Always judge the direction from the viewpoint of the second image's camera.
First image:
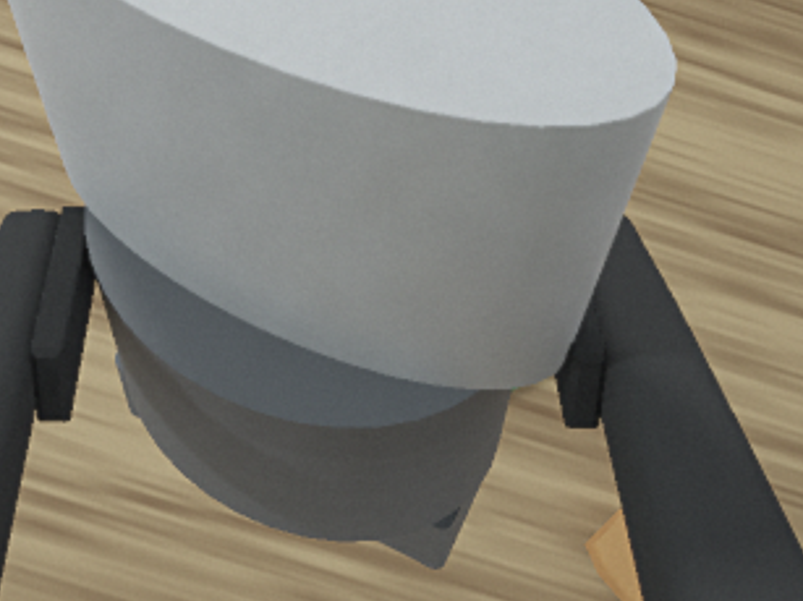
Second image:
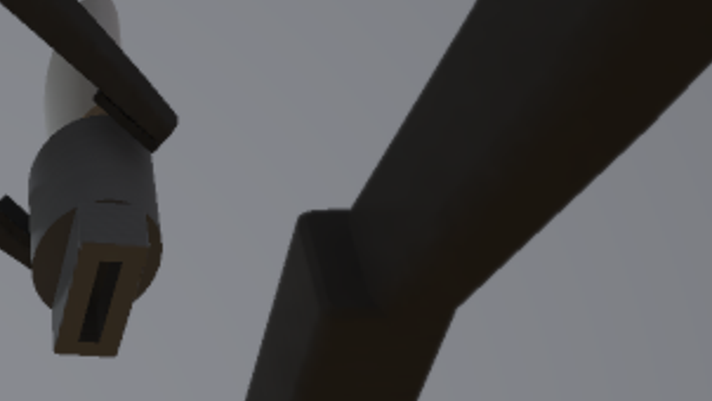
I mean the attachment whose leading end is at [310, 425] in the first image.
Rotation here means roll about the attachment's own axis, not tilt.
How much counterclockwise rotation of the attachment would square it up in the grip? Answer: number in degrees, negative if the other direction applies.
-26.9
